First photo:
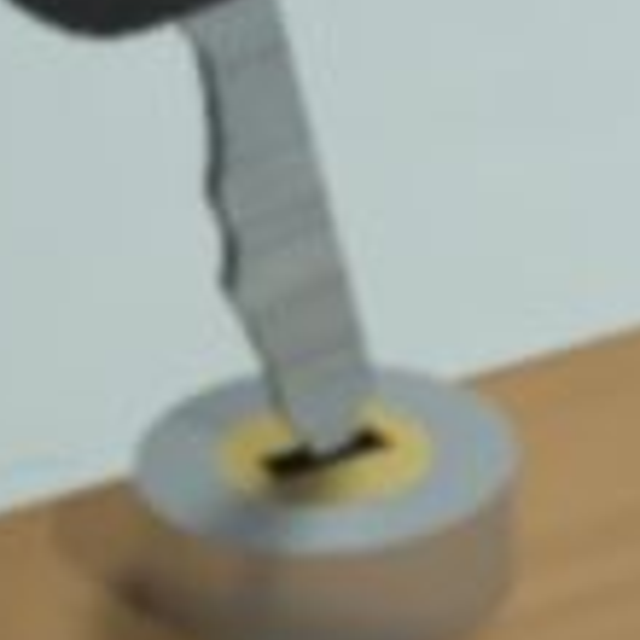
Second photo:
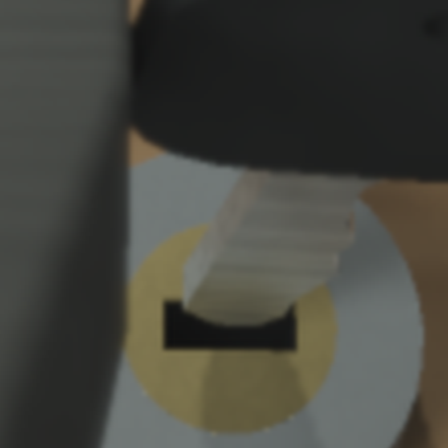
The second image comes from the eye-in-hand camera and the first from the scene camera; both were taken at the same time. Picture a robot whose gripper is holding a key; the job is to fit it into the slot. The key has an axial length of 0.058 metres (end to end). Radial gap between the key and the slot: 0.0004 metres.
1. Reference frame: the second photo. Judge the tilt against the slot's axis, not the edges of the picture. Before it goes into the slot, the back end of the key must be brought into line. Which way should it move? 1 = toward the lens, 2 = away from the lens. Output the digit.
2
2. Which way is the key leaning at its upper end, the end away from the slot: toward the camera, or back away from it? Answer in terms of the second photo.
Toward the camera
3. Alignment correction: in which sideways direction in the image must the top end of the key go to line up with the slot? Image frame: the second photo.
Left
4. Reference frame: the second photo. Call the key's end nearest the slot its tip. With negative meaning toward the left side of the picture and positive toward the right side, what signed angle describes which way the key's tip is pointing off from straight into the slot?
-9.2°
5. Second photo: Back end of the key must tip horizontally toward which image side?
Left
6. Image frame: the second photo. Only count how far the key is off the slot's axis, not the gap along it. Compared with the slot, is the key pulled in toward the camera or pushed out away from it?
Pushed out
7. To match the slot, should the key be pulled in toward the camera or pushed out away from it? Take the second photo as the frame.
Pulled in
